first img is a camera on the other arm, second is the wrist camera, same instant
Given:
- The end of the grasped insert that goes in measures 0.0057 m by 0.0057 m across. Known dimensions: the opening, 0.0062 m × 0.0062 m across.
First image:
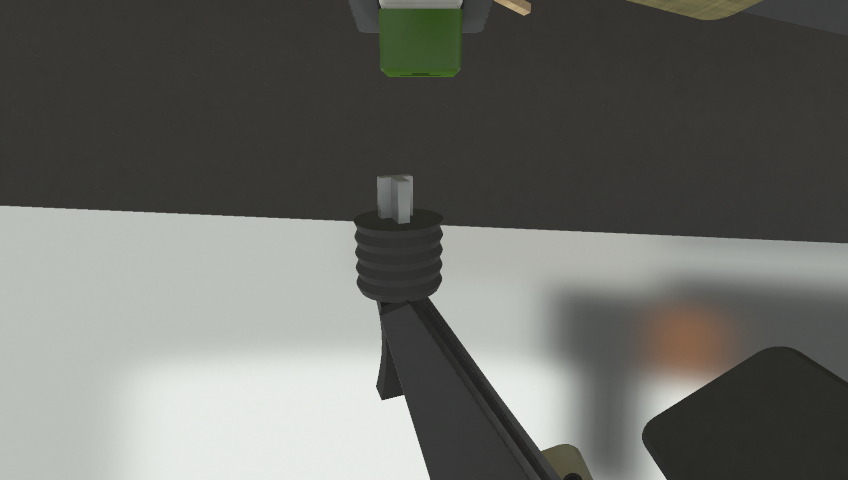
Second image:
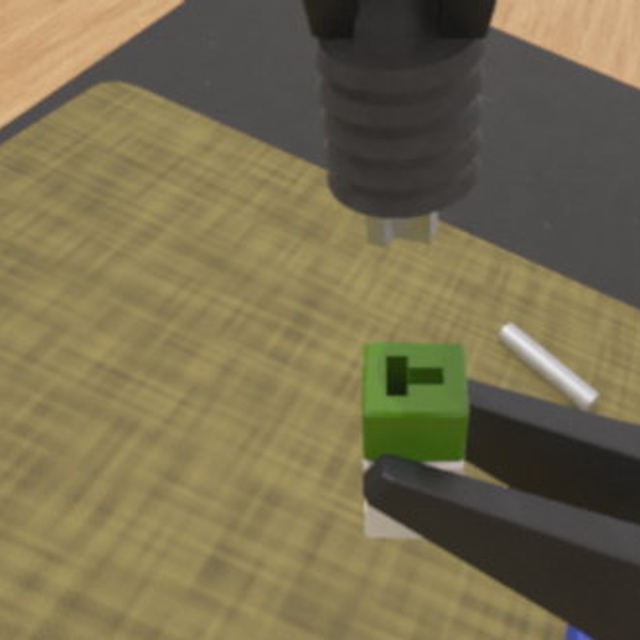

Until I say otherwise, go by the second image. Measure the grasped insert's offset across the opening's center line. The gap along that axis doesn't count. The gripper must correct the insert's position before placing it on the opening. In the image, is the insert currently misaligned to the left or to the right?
To the left
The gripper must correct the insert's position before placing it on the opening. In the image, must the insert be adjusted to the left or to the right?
To the right
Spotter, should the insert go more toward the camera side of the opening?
Yes
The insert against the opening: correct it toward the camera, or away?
toward the camera
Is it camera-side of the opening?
No.
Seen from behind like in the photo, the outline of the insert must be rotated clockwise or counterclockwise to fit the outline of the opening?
counterclockwise
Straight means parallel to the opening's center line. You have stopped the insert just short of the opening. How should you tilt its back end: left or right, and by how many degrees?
Right, 2°
